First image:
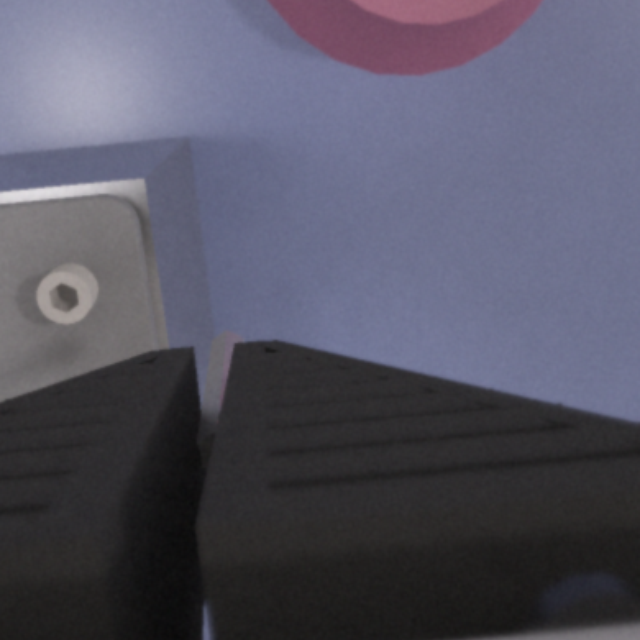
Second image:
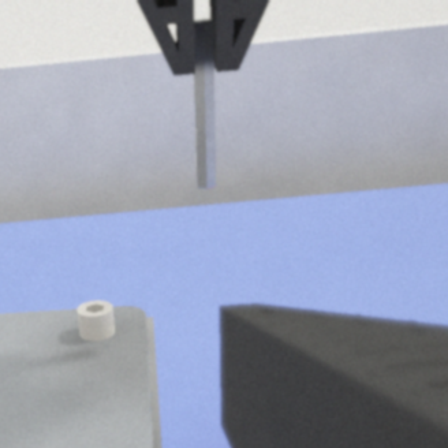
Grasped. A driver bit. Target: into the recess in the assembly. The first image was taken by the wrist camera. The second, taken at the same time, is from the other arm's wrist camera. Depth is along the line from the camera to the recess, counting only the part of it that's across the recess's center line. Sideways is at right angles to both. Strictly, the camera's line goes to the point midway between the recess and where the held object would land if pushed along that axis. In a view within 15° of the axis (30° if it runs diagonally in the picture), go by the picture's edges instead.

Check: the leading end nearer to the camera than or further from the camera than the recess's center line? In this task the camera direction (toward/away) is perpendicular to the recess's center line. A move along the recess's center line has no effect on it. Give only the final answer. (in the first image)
nearer
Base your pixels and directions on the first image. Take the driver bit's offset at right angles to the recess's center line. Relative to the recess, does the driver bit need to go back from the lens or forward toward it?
Back from the lens, 12.6 mm.
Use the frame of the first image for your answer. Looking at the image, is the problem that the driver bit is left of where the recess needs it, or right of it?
It's right of it.
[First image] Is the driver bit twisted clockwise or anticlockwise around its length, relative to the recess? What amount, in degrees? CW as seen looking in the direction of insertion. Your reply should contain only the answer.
clockwise, 1 degree
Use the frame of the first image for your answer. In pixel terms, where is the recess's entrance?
(64, 298)
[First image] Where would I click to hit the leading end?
(228, 346)
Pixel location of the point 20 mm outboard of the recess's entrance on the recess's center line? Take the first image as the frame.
(34, 332)
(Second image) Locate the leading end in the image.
(206, 186)
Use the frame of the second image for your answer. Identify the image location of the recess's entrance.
(94, 308)
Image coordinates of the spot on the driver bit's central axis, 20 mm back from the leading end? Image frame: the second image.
(204, 93)
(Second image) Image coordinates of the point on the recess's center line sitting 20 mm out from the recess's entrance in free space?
(87, 231)
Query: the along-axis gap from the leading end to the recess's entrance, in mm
29.2 mm
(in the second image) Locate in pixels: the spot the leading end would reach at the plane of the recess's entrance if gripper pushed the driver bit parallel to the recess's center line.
(208, 305)
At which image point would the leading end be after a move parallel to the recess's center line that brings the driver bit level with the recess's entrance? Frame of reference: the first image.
(232, 293)
